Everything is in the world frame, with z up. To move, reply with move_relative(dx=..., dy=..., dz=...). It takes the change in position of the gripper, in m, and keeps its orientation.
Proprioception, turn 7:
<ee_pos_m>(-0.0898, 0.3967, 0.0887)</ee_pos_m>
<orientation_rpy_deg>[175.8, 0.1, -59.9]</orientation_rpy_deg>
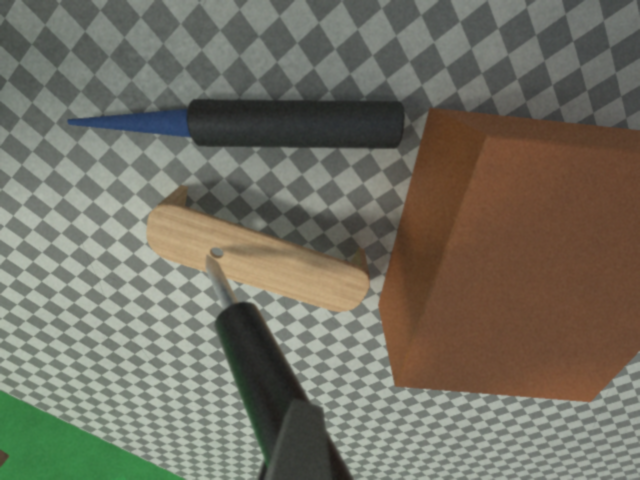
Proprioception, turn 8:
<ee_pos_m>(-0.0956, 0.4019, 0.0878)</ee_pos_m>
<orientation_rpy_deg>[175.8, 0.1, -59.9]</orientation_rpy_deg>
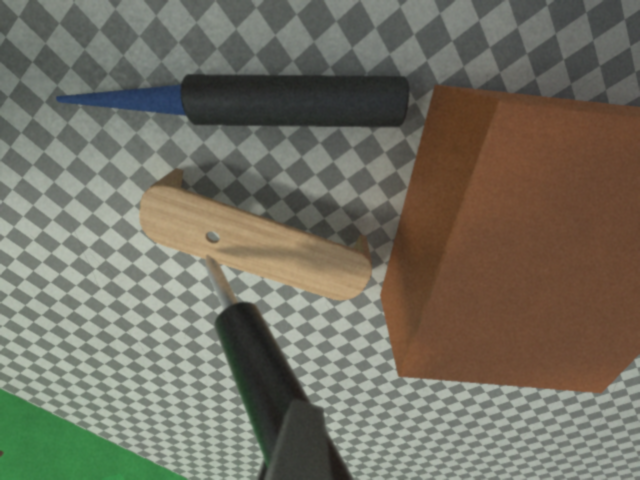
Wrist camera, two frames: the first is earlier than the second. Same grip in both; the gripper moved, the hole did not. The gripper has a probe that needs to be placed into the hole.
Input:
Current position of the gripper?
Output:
(-0.0956, 0.4019, 0.0878)
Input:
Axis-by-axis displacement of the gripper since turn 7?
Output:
(-0.0058, 0.0052, -0.0009)
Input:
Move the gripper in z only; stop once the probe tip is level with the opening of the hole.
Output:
move_relative(dx=0.0000, dy=0.0000, dz=-0.0034)
